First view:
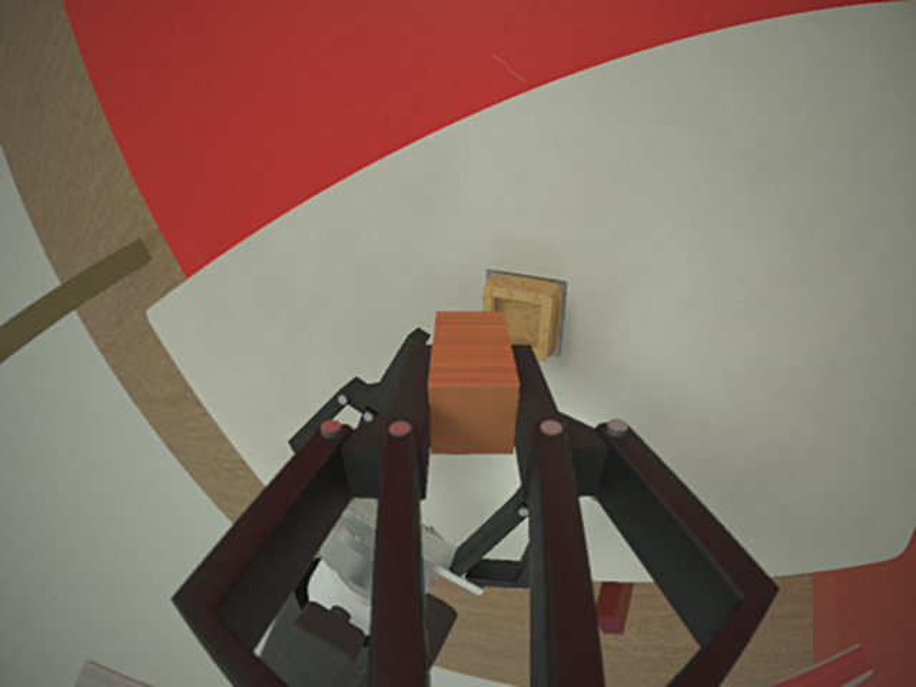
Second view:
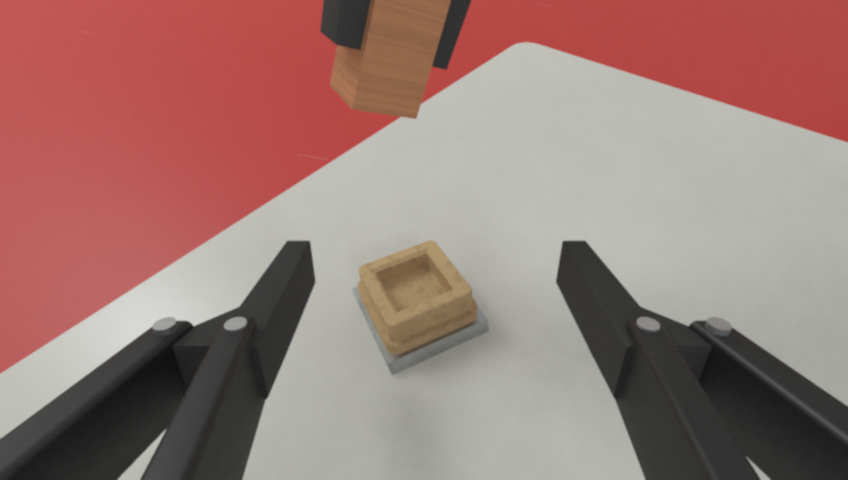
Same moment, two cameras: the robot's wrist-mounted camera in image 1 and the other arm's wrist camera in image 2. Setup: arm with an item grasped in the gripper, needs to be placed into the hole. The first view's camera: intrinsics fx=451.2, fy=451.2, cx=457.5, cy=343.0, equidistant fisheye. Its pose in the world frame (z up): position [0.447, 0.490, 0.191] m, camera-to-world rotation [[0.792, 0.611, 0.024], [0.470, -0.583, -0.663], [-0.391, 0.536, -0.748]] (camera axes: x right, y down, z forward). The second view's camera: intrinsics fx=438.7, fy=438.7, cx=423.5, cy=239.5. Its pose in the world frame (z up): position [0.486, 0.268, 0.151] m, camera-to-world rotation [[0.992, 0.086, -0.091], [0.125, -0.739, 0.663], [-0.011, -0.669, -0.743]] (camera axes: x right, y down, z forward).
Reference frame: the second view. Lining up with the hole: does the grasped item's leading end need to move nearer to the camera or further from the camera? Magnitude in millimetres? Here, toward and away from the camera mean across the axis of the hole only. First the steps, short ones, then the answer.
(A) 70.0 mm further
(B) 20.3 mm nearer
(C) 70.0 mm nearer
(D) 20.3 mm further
The second view: tip at (372, 102), hole at (413, 278)
The first view: tip at (469, 340), hole at (515, 324)
Let g be the gap along the axis, d the offset away from the second view's camera, and s the offset to the right in the second view
s ≈ -5.6 mm
In the second view it looks 57.5 mm out along the axis: 0.69 g + 0.72 d + 0.02 s = 57.5
In the first view it looks 13.4 mm out along the axis: 0.48 g - 0.86 d - 0.16 s = 13.4
Solving: g = 62.4 mm, d = 20.3 mm
Answer: B

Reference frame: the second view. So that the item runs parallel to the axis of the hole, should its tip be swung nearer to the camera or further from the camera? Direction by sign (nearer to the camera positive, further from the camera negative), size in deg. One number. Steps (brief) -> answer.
If it were straight, the item would be seen about 67° from end-on
It's seen about 76° from end-on
Its tail end leans 76 - 67 = 9° further from the camera, so its tip points nearer to the camera
Answer: -9

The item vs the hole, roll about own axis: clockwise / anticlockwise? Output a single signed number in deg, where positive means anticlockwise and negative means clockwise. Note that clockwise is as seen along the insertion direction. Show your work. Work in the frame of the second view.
Across its tip, its midline runs from (340, 97) to (402, 107)
Matched to the hole, that would run from (340, 96) to (402, 107)
So it's rolled about 1° anticlockwise
Answer: 1

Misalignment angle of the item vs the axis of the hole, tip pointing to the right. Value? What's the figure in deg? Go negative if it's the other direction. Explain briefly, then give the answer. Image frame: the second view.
Tip at (372, 102)
20 mm back along its center line: (387, 36)
If it were straight, that would be at (362, 36)
The difference has a component of 25.2 px to the right
At about 3.4 px/mm, that's 25.2 / 3.4 = 7.4 mm
Its tail end leans asin(7.4 / 20) = 22° that way, so its tip points to the left
Answer: -22
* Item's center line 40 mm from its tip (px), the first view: (472, 410)
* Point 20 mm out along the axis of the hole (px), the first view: (501, 342)
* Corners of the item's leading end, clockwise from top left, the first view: (436, 310), (503, 310), (500, 368), (437, 368)
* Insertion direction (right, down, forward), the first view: [0.39, -0.42, 0.82]
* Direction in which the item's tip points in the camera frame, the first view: [0.00, -0.46, 0.89]
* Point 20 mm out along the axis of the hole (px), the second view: (408, 238)
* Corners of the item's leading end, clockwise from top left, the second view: (329, 85), (389, 96), (416, 119), (351, 109)
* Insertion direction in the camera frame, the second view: [0.07, 0.75, 0.66]
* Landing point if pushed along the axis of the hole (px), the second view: (394, 245)
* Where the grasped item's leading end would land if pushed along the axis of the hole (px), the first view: (519, 283)

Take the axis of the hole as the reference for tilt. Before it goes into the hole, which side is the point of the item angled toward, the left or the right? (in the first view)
It's angled toward the left.
